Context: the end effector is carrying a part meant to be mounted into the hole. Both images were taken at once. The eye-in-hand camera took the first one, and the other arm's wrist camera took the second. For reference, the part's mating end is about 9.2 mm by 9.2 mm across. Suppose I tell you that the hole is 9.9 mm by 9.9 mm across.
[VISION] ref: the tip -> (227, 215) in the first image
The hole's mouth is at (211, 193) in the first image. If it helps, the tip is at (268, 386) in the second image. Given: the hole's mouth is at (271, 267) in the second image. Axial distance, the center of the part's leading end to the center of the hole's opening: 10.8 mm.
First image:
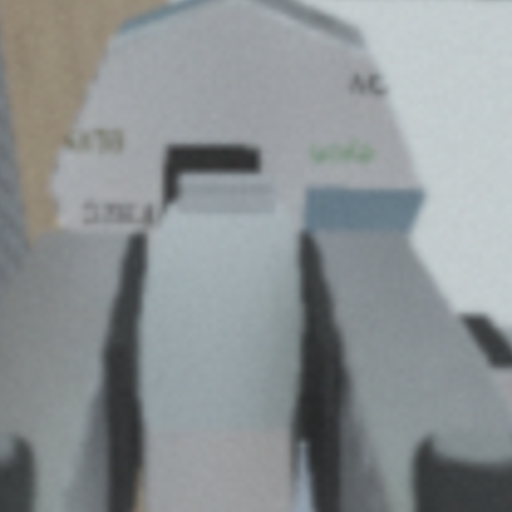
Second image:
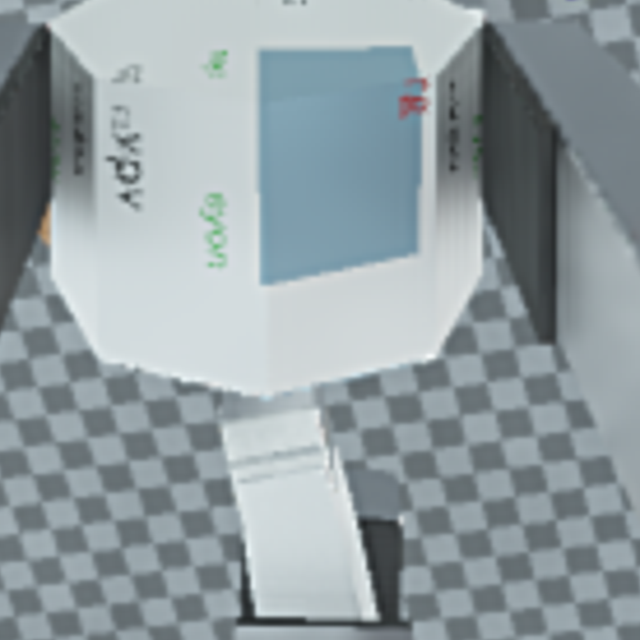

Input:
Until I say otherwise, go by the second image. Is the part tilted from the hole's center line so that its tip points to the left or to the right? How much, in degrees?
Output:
left, 12 degrees

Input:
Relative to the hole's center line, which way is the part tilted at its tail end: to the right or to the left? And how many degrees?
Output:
right, 12 degrees
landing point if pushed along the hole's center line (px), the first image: (229, 191)
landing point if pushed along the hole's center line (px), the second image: (267, 276)
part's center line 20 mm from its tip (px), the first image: (224, 315)
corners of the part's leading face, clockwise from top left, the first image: (183, 173), (272, 173), (272, 257), (184, 256)

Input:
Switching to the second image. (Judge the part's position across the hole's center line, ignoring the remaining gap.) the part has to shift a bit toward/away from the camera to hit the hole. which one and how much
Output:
away, 1.9 mm

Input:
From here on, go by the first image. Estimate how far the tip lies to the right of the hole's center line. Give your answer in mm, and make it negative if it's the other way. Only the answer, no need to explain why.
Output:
1.9
